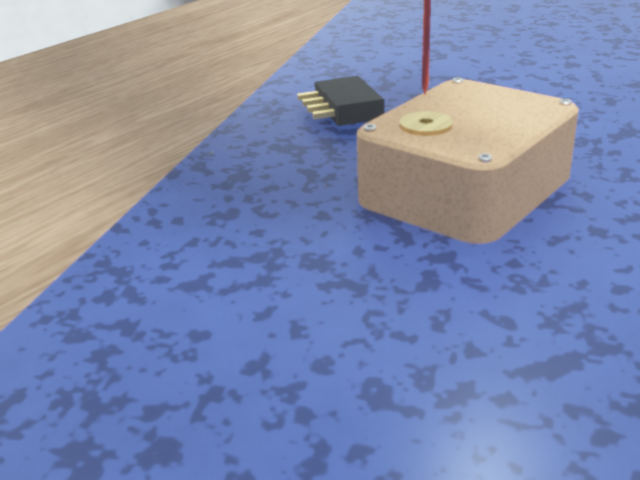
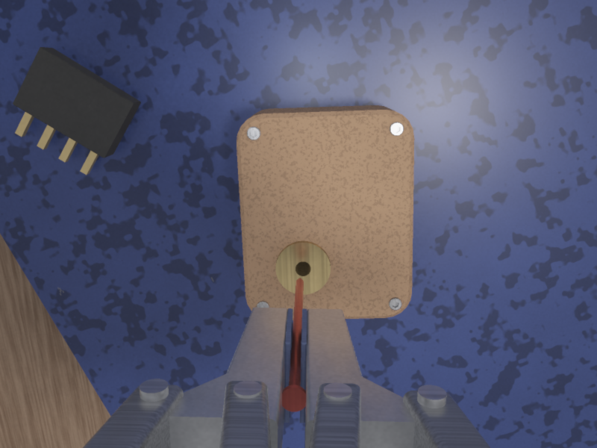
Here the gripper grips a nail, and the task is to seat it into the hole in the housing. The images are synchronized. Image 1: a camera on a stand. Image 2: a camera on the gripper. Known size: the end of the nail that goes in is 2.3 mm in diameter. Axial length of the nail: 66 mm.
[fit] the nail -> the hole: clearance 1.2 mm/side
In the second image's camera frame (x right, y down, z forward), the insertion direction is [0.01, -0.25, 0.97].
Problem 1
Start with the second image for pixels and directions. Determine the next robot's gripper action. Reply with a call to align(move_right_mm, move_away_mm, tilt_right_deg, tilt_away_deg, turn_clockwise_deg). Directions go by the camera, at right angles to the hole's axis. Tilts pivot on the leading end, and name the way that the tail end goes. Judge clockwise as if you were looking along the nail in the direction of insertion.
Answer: align(0.8, 0.0, 0, 0, 0)
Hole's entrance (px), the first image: (426, 121)
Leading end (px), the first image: (424, 94)
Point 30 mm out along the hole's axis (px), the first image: (428, 28)
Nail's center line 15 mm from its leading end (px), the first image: (426, 48)
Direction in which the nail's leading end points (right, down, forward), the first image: [0.04, 0.86, 0.50]
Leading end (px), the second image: (300, 278)
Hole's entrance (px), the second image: (303, 268)
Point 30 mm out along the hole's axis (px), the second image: (301, 306)
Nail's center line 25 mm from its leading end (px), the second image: (298, 311)
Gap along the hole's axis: 8.6 mm
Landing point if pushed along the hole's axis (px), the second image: (300, 268)
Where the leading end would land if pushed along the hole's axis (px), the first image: (424, 120)
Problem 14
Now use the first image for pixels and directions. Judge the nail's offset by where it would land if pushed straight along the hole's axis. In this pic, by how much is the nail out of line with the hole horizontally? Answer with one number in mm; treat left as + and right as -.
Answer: +0.6 mm
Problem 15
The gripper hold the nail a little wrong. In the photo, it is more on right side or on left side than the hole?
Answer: Left side
